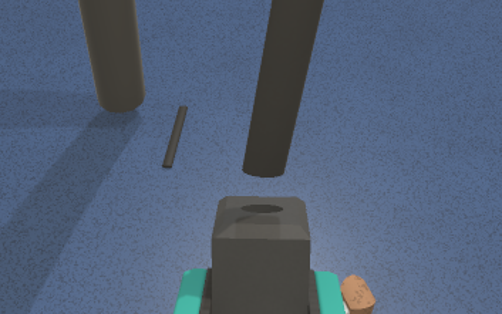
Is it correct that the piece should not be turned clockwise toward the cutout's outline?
No

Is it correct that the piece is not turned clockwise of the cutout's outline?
Yes

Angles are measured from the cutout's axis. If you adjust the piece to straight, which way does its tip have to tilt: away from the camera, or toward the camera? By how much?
Toward the camera, 20 degrees

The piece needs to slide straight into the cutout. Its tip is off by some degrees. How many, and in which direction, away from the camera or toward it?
20 degrees, away from the camera.

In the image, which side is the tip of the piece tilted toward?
Left

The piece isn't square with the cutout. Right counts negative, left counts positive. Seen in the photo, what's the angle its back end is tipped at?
-8°

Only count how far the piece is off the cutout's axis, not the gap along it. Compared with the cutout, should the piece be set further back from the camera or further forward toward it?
Further back
